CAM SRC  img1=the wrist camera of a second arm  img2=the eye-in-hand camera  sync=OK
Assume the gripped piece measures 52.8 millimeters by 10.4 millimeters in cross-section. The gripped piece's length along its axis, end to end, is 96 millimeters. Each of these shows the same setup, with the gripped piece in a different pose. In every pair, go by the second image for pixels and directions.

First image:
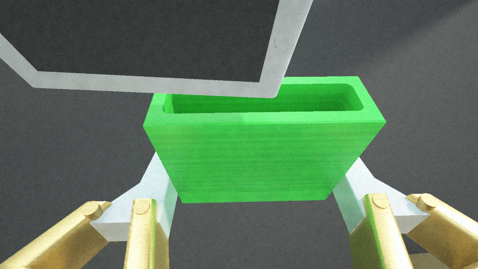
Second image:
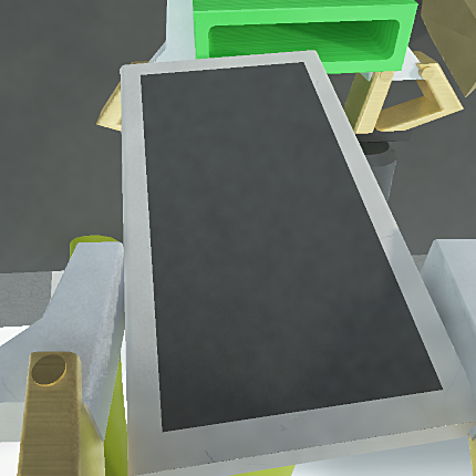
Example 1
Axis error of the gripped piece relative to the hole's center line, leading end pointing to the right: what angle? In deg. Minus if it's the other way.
-1.3

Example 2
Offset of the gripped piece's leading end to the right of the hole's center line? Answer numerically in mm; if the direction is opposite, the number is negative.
-24.2

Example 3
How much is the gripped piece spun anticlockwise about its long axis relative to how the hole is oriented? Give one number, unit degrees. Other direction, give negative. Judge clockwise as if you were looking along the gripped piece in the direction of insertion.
0.0

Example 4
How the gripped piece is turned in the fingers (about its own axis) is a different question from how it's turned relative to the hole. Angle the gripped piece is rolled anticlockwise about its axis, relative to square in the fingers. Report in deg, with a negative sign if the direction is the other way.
-1.4

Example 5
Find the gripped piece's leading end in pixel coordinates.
(220, 74)

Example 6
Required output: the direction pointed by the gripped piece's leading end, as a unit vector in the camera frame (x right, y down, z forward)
[-0.15, -0.78, 0.61]

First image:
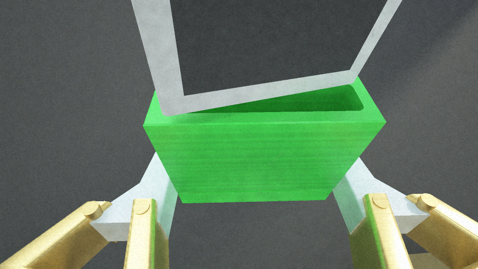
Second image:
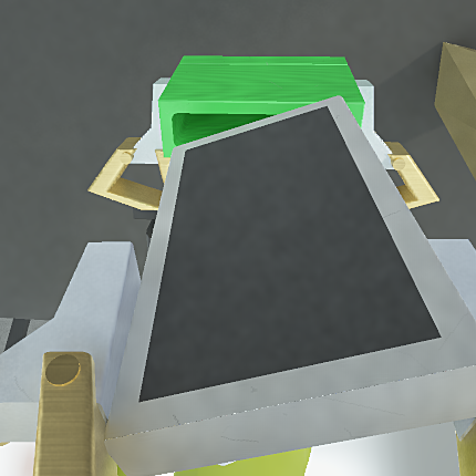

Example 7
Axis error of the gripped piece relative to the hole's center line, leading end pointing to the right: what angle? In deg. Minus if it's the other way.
-4.3

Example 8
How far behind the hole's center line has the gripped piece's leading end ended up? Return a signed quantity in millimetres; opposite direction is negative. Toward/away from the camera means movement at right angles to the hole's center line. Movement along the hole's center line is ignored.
0.0

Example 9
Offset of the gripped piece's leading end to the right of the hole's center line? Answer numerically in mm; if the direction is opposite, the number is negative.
0.0

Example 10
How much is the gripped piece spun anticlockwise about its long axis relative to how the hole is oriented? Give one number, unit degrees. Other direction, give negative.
+17.8

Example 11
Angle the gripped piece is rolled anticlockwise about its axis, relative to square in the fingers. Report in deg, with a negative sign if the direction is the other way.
+17.8

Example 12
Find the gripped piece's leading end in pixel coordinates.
(258, 137)

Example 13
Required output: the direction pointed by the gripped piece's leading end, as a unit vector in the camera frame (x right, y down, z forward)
[0.01, -0.55, 0.84]

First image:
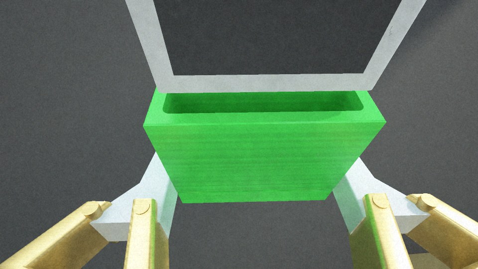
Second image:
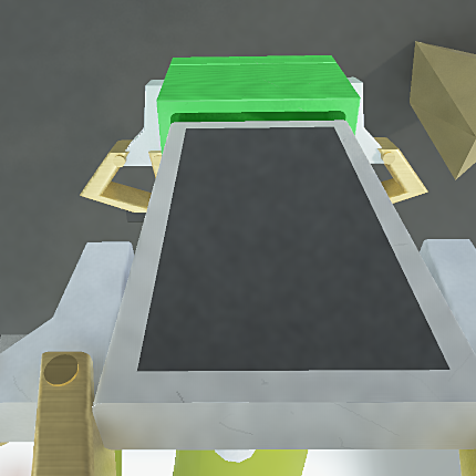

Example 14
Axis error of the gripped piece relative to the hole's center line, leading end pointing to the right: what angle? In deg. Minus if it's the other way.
0.0

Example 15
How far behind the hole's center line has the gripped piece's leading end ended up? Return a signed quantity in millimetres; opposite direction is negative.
0.0

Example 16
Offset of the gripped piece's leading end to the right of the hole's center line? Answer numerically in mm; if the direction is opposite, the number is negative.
0.0

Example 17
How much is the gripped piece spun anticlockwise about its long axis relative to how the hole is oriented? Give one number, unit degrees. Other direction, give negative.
0.0

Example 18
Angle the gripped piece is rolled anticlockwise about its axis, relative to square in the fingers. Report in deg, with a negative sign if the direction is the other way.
0.0

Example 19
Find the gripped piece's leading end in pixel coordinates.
(258, 137)

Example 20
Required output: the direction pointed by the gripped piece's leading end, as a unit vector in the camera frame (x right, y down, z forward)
[0.01, -0.55, 0.84]

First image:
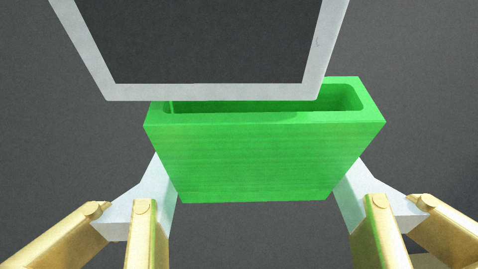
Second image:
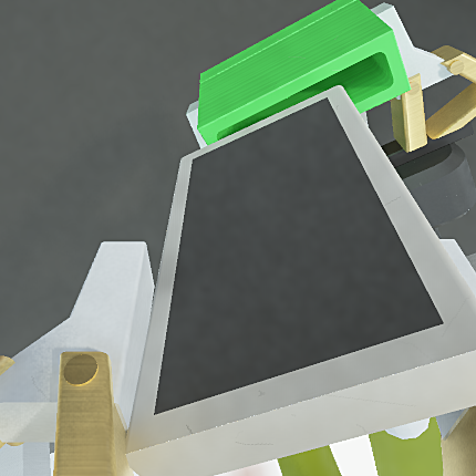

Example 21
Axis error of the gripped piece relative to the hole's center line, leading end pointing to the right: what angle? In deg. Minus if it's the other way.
+0.7

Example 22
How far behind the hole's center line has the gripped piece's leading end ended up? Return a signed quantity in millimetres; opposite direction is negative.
+2.9

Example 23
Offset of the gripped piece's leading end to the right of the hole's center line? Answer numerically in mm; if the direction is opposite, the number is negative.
-13.2

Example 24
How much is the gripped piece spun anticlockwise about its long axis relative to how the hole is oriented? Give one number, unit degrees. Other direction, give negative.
-1.3

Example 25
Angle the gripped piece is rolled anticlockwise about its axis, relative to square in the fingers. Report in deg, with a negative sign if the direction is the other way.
+25.7

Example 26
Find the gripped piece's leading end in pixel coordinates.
(263, 137)

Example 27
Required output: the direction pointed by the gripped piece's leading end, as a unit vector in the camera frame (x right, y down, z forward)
[0.01, -0.55, 0.84]

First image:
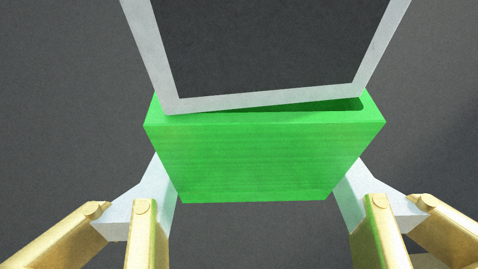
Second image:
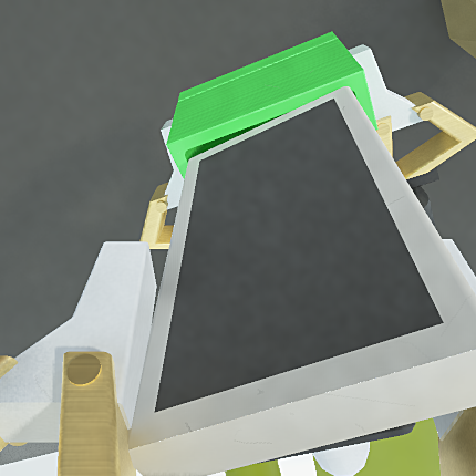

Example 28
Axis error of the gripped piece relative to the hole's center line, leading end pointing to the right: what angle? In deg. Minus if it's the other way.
+1.3

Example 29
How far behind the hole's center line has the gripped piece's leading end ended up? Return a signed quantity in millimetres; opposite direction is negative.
-0.2

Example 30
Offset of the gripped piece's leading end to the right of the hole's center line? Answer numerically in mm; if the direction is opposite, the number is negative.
-0.2

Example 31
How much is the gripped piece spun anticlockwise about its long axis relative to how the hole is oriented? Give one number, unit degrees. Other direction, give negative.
+5.5

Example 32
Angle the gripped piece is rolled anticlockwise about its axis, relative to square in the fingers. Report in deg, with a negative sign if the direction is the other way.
+26.5

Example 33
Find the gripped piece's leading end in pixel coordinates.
(270, 138)

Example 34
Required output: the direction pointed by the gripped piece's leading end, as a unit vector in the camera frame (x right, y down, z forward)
[0.03, -0.54, 0.84]

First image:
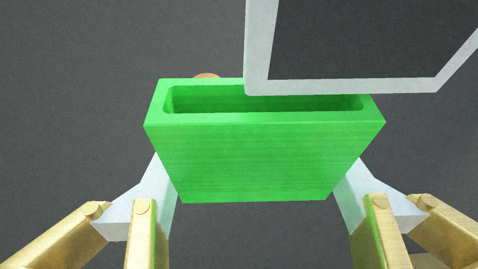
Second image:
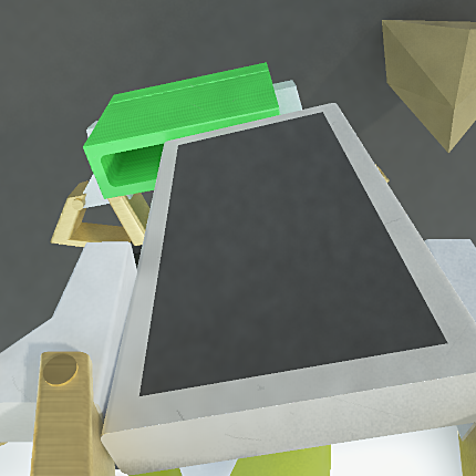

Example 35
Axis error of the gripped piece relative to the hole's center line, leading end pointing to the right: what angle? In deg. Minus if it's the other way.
-0.9

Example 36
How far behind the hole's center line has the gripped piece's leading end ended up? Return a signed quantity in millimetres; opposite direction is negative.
-7.8

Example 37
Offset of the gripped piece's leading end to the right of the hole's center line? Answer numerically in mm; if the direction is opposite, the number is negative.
+19.9

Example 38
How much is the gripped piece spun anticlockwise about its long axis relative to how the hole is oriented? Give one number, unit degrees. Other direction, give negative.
+1.5

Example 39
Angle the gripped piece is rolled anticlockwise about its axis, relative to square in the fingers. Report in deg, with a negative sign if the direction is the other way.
+12.4

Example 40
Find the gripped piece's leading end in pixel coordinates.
(251, 138)

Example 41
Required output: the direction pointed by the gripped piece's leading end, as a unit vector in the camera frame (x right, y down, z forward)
[-0.02, -0.54, 0.84]
